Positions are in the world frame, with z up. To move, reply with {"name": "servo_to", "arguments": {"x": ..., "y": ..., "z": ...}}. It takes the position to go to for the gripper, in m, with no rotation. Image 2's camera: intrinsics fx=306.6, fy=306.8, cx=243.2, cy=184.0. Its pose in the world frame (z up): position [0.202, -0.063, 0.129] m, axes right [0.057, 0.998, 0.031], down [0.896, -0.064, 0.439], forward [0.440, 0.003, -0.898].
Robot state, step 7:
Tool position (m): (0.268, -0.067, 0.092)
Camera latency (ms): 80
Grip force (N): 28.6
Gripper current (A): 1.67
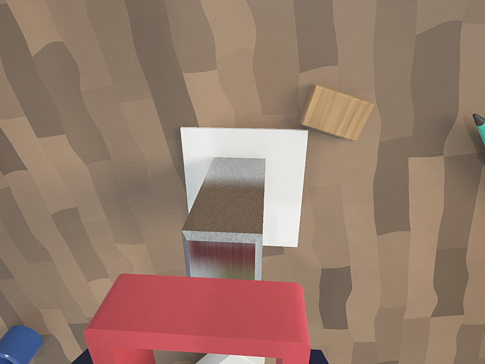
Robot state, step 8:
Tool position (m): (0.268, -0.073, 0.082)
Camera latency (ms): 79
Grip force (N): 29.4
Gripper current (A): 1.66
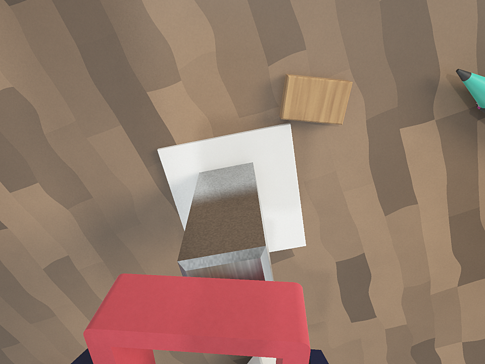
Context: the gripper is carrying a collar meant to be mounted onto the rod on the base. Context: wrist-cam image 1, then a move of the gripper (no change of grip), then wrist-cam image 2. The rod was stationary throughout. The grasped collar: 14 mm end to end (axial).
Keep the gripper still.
{"name": "servo_to", "arguments": {"x": 0.268, "y": -0.073, "z": 0.082}}
